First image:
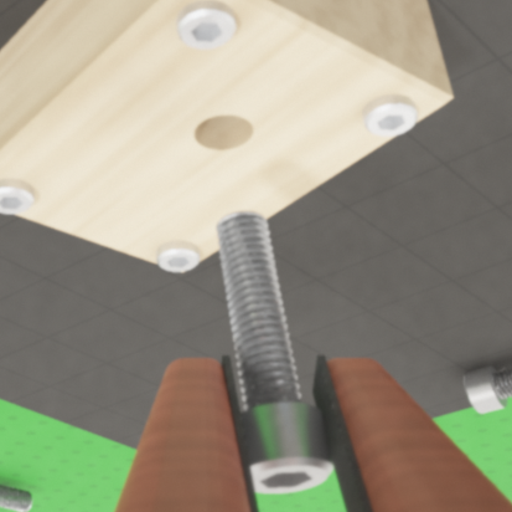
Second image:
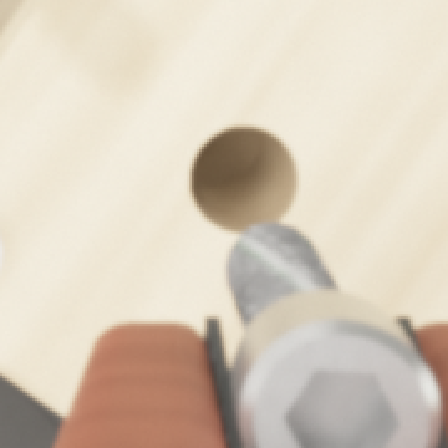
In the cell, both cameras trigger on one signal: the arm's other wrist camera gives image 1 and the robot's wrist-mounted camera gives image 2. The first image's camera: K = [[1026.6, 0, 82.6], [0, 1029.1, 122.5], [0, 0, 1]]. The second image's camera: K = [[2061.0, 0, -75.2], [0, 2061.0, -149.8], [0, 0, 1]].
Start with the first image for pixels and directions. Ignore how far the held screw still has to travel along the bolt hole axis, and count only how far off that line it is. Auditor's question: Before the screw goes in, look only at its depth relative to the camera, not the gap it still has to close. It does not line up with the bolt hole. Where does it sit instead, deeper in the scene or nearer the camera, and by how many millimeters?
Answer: Nearer the camera, 2.4 mm
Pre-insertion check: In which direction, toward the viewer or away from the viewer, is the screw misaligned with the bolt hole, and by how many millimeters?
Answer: Toward the viewer, 2.4 mm
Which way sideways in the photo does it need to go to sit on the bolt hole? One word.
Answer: left
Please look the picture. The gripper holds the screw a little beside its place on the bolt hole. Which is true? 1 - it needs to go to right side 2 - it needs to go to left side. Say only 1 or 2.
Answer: 2
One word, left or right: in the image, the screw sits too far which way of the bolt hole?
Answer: right
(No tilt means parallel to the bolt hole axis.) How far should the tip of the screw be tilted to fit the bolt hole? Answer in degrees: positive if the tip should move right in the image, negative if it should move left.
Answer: +3°
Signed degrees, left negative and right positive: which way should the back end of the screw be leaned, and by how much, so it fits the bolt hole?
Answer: -3°
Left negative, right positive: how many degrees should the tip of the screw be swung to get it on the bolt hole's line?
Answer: 3°
